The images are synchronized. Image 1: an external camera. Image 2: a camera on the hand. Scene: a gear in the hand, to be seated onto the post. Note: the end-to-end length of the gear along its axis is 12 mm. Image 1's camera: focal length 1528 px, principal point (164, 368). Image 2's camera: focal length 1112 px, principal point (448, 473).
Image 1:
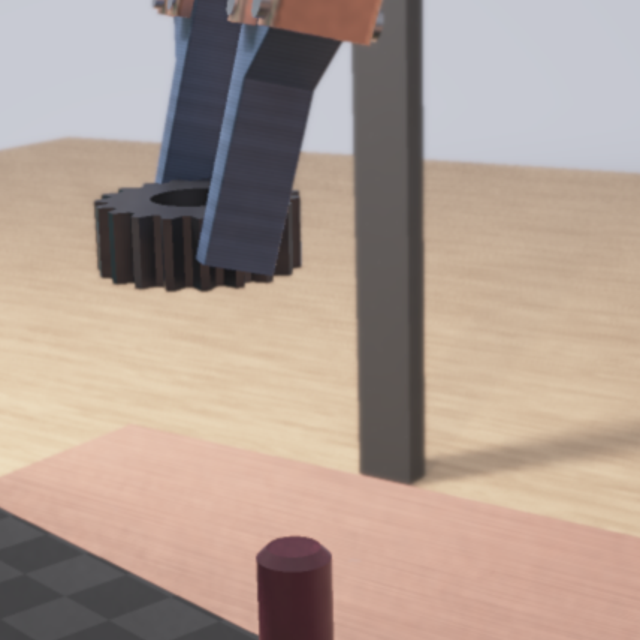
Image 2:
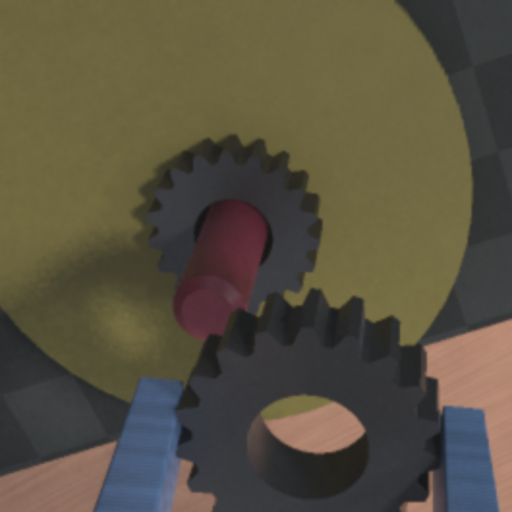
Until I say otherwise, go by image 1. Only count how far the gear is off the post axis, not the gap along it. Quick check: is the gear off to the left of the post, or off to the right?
It's off to the left.
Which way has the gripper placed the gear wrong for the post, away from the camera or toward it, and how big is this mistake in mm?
Away from the camera, 19 mm.
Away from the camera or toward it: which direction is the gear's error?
Away from the camera.
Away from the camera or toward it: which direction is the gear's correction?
Toward the camera.
